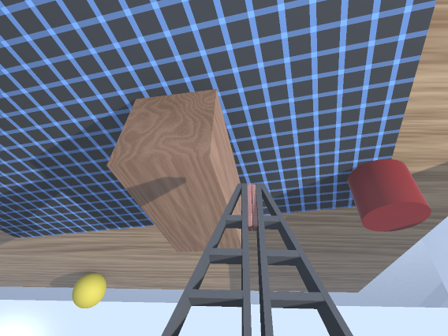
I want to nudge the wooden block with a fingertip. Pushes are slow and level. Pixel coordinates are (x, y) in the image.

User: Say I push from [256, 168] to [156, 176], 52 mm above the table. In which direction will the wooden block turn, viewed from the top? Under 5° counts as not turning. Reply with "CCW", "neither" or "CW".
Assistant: CCW
